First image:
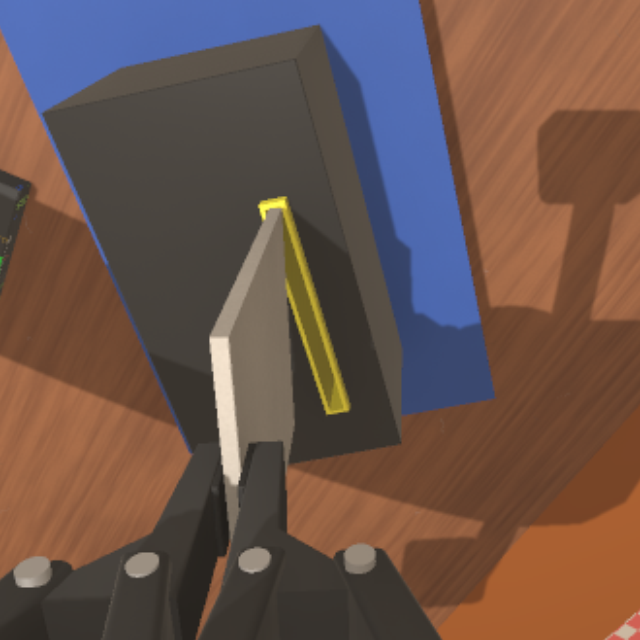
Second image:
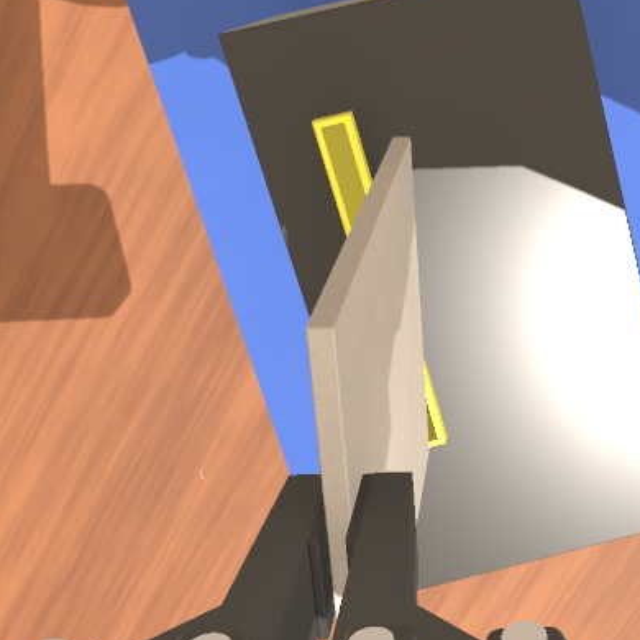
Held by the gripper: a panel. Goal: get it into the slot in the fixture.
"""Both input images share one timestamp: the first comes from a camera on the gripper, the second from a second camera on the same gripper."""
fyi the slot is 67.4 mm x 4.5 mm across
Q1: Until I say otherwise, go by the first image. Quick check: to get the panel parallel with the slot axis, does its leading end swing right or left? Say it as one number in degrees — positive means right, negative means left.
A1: 1
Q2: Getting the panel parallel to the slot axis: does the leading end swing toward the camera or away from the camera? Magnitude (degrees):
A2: 6° toward
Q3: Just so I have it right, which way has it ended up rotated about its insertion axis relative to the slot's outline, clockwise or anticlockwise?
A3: Clockwise
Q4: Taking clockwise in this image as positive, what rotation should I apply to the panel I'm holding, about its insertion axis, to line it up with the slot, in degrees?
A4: -13°
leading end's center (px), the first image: (282,322)
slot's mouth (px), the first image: (307,316)
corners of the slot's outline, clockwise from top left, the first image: (264,210), (281,206), (344,408), (329,411)
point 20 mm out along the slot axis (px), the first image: (298,353)
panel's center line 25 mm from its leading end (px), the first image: (272,362)
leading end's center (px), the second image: (412,303)
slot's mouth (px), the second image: (382,291)
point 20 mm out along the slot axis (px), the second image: (371,324)
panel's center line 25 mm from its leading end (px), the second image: (397,361)
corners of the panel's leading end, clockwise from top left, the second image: (393,137), (410,137), (429,450), (413,450)
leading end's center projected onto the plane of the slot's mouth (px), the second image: (414,294)
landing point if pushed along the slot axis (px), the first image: (285,313)
